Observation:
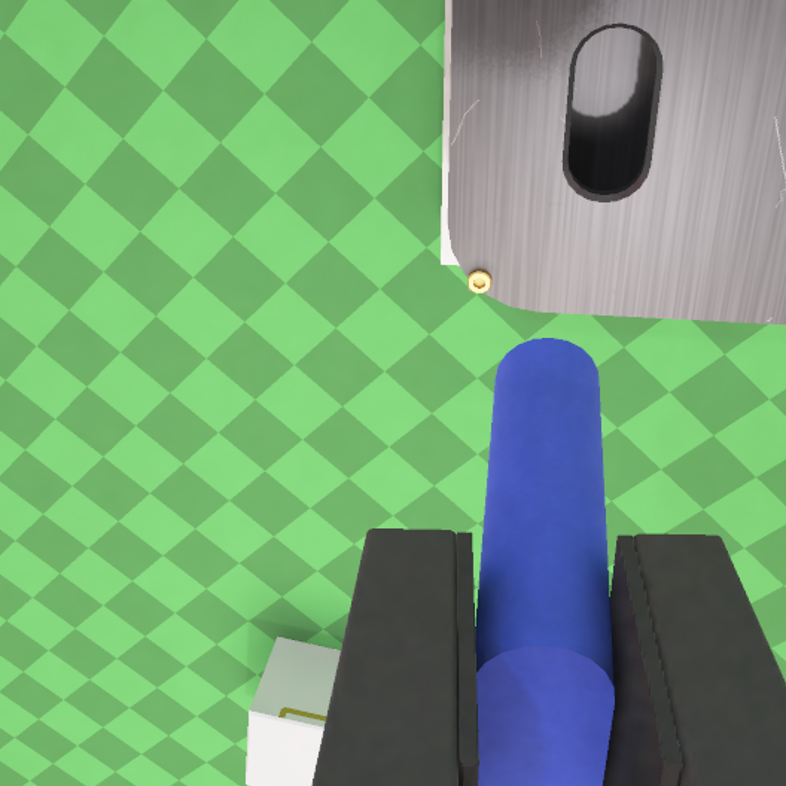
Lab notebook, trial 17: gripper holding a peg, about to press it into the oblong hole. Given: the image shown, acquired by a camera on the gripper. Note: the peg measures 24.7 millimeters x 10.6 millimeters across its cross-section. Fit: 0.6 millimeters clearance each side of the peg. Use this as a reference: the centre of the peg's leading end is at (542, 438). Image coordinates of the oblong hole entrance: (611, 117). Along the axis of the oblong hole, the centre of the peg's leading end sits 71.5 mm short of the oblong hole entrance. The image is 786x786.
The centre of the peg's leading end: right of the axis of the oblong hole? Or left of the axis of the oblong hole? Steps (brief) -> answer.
Tip at (542, 438), oblong hole at (611, 117)
Gap along the axis ≈ 71.5 mm
Pushed straight in, it lands at (547, 163)
Its miss has a component of 64.9 px left
Scale that way ≈ 6.7 px/mm
Offset = 64.9 / 6.7 = 9.7 mm
Final answer: Left
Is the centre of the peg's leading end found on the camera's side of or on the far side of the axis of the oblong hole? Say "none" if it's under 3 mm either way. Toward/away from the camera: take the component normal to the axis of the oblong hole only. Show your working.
Tip at (542, 438), oblong hole at (611, 117)
Gap along the axis ≈ 71.5 mm
Pushed straight in, it lands at (547, 163)
Its miss has a component of 42.5 px away from the camera
Scale that way ≈ 6.32 px/mm
Offset = 42.5 / 6.32 = 6.7 mm
Final answer: Far side
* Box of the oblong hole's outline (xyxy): [568, 30, 656, 196]
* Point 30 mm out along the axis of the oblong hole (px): (619, 204)
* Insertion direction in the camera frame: [0.09, -0.59, 0.80]
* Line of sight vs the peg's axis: 35°
